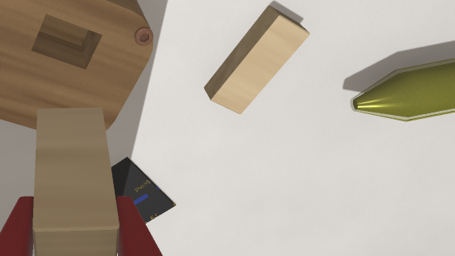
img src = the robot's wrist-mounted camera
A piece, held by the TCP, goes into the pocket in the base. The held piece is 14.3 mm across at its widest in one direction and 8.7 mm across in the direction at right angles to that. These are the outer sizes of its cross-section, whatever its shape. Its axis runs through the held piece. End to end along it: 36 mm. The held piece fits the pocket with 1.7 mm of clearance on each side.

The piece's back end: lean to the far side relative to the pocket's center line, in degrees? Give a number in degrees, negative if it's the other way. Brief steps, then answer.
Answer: If it were straight, the piece would be seen about 35° from end-on
It's seen about 35° from end-on
Its back end leans 35 - 35 = 0°
Final answer: 0
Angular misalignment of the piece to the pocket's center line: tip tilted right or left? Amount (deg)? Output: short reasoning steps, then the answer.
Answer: Tip at [69, 123]
30 mm back along its center line: [74, 220]
If it were straight, that would be at [82, 219]
The difference has a component of 7.7 px left
At about 5.61 px/mm, that's 7.7 / 5.61 = 1.4 mm
Its back end leans asin(1.4 / 30) = 3° that way, so its tip points right
Final answer: 3° right
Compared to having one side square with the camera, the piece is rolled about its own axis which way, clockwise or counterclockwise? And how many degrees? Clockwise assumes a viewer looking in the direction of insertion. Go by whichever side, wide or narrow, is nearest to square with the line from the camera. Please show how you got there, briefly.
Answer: Across its tip, its midline runs from [40, 123] to [99, 122]
Square to the camera, that would run from [40, 124] to [99, 121]
So it's rolled about 2° clockwise
Final answer: 2° clockwise
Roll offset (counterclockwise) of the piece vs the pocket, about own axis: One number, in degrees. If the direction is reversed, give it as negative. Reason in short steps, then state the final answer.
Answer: Across its tip, its midline runs from [40, 123] to [99, 122]
Matched to the pocket, that would run from [42, 113] to [96, 131]
So it's rolled about 23° counterclockwise
Final answer: 23
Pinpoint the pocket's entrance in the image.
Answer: [66, 42]
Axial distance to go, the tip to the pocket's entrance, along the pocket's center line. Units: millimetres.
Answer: 41.0 mm
